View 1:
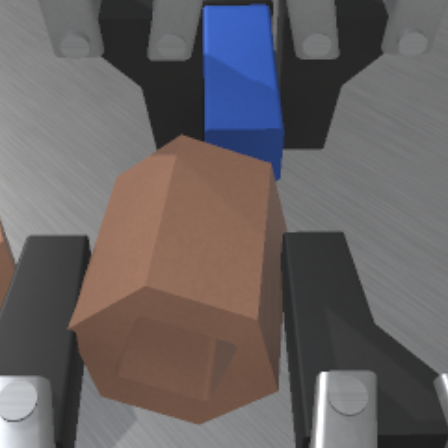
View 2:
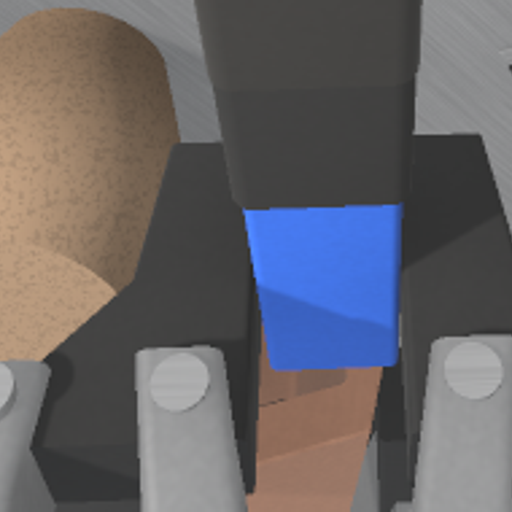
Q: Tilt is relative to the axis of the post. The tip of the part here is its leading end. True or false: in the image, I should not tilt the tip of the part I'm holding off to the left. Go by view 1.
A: False

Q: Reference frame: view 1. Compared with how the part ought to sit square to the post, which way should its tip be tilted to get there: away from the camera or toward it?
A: Toward it

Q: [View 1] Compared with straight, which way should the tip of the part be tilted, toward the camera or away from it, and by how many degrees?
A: Toward the camera, 6.9°

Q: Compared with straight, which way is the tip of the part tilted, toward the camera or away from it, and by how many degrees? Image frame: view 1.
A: Away from the camera, 6.9°

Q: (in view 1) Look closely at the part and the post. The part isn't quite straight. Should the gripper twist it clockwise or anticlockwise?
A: anticlockwise

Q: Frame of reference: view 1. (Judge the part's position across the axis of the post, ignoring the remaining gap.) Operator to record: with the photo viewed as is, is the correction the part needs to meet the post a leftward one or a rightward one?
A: Rightward

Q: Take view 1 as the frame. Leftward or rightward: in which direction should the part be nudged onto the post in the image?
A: Rightward
